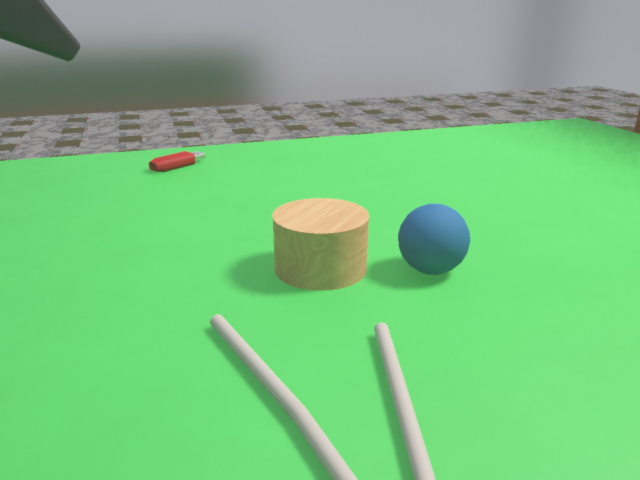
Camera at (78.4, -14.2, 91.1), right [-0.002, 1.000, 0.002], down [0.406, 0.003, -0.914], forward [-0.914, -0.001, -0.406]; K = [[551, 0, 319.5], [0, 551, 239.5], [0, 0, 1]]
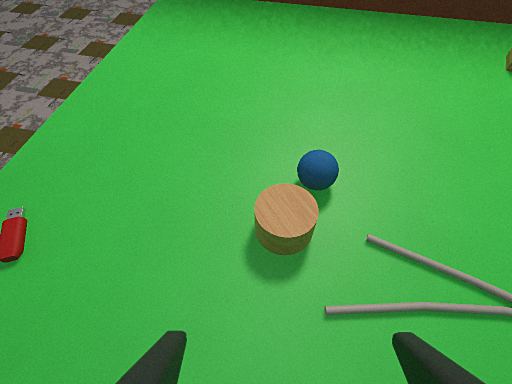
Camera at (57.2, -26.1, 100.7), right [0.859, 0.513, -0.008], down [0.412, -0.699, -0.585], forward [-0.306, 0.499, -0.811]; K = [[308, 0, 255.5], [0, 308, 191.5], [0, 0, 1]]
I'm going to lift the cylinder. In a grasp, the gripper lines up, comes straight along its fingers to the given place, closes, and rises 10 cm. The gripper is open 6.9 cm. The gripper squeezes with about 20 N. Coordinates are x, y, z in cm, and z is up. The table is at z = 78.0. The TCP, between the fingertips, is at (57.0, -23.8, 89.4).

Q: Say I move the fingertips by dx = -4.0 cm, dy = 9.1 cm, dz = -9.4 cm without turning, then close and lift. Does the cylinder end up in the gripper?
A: Yes

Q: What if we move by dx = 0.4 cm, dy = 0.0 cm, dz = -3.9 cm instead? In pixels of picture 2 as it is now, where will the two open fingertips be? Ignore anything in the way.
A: (210, 360) and (369, 361)

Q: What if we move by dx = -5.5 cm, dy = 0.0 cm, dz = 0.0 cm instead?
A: (75, 259) and (251, 260)

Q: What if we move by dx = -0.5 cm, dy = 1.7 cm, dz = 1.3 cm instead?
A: (199, 275) and (406, 276)

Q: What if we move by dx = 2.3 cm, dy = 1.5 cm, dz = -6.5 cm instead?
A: (264, 359) and (400, 360)
